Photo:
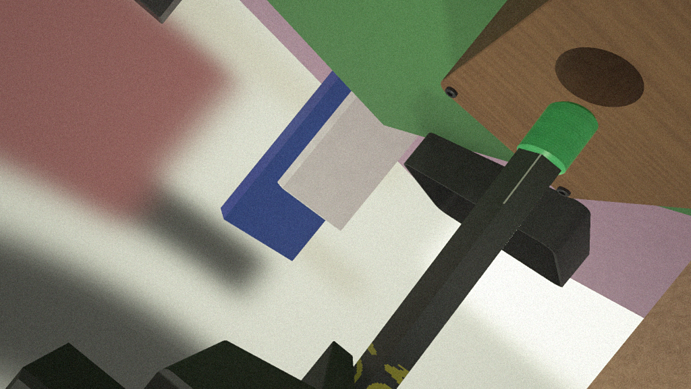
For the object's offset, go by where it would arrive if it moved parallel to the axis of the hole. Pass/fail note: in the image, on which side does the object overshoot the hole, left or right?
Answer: Right

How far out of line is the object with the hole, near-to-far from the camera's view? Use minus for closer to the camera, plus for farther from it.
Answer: -3 mm

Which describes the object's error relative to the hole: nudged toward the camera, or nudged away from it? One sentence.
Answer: It's nudged toward the camera.

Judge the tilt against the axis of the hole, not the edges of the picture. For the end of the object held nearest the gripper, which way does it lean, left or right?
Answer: right

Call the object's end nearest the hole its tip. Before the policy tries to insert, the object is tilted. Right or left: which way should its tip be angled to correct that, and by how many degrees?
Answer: Right, 2 degrees

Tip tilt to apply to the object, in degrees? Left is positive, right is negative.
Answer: -2°
